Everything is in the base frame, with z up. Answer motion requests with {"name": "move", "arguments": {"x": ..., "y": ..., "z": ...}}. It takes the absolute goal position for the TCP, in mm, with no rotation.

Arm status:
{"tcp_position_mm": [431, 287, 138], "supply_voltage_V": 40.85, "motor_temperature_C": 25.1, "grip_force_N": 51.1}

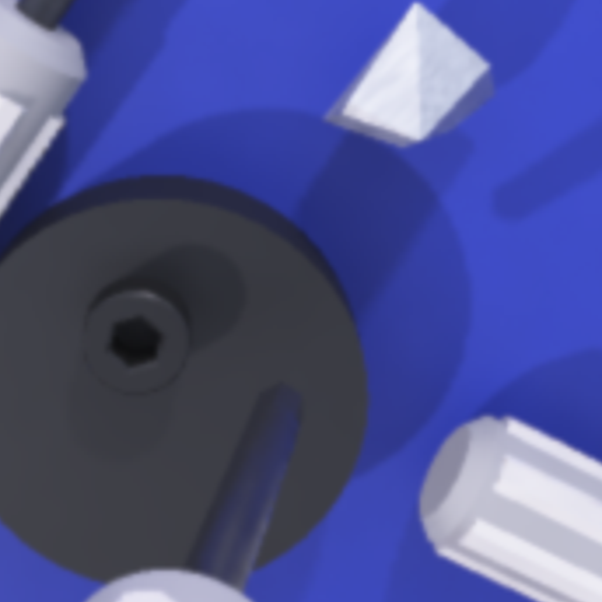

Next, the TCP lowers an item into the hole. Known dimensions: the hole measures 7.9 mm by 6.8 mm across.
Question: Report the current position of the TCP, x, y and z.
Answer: [431, 287, 138]
